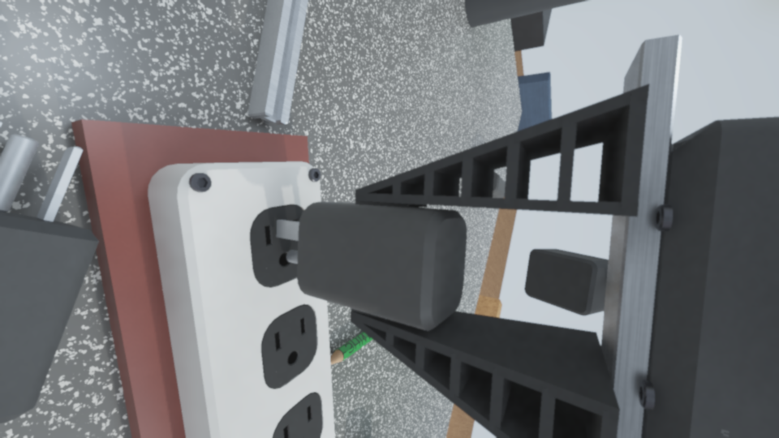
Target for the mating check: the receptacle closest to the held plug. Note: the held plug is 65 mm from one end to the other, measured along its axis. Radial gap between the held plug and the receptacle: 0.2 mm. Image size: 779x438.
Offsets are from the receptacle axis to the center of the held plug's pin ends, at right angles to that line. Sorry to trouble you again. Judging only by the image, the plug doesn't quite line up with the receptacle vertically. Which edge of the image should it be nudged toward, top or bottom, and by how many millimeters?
Bottom, 2.1 mm
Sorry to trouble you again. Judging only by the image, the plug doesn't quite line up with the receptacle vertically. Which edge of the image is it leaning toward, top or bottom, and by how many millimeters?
Top, 2.1 mm
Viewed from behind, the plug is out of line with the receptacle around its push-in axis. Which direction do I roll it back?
Counterclockwise
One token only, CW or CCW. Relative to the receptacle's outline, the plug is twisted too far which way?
CW
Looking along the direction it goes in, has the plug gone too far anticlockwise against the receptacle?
No
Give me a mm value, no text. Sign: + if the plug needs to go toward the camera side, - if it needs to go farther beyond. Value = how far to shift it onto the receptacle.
1.3
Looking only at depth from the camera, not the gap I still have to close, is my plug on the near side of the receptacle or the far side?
It's on the far side.
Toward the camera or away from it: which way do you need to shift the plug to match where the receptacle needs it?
Toward
